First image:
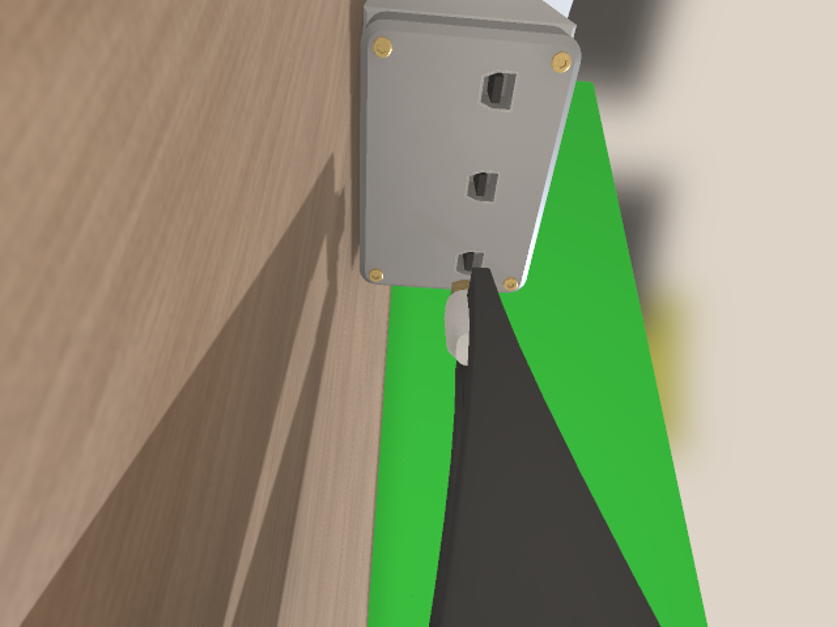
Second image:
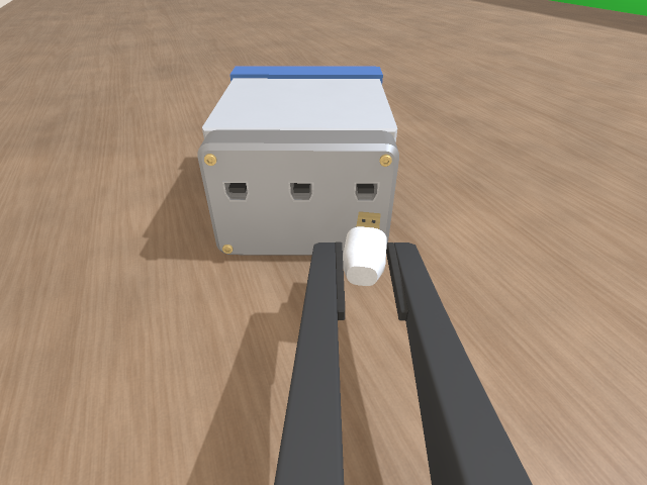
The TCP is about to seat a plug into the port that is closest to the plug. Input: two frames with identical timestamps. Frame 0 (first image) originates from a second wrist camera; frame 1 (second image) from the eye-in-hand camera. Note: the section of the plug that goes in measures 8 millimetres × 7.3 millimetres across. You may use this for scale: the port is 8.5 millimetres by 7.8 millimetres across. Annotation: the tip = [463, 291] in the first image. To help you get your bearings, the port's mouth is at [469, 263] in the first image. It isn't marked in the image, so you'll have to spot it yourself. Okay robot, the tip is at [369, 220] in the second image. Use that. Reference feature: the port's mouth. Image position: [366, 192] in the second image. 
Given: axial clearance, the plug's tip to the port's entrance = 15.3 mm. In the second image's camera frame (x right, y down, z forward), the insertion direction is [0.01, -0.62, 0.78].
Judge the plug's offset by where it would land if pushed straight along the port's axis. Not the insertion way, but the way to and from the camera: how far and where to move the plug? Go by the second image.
2.9 mm closer to the camera

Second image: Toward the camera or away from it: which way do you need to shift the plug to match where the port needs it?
Toward

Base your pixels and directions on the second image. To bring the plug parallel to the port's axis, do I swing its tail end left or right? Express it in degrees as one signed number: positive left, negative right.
-9

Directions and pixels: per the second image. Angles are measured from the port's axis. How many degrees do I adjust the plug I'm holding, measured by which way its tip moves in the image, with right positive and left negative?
-9°
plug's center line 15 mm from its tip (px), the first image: [467, 317]
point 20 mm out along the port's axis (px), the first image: [474, 302]
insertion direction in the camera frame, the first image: [0.01, -0.62, 0.78]
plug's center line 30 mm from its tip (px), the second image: [362, 275]
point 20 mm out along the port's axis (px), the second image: [370, 221]
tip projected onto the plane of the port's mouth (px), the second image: [365, 198]
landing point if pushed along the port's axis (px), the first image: [460, 263]

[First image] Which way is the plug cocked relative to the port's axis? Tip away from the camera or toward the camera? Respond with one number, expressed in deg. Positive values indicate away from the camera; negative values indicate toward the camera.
9

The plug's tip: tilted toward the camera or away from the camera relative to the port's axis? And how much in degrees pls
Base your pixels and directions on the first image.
away, 9°
